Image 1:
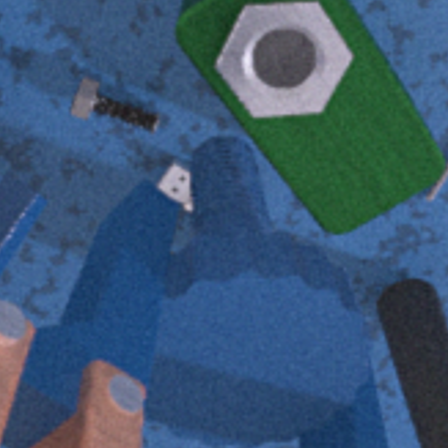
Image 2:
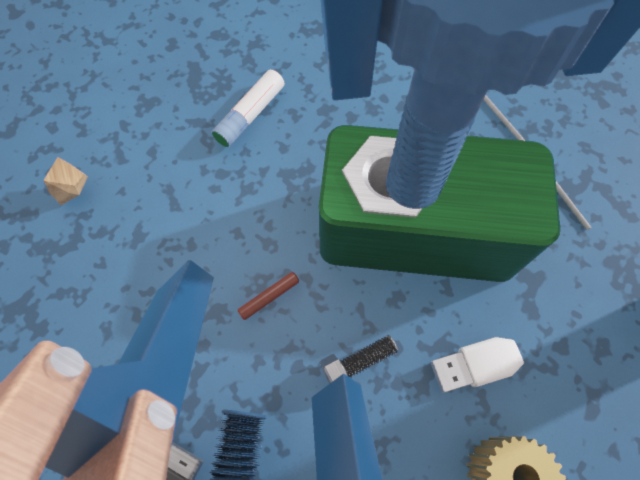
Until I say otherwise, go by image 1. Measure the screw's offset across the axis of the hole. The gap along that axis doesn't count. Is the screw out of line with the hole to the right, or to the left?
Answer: left
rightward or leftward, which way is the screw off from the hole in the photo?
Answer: leftward
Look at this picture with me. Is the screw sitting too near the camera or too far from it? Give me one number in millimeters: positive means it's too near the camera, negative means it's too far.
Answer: -13.2 mm
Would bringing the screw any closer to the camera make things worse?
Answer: No
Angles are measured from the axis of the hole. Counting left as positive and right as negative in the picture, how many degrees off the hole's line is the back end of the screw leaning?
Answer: -4°
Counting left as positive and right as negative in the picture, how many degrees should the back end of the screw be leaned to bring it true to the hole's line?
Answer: 4°
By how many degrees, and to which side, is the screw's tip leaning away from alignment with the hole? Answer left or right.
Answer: 4 degrees, left
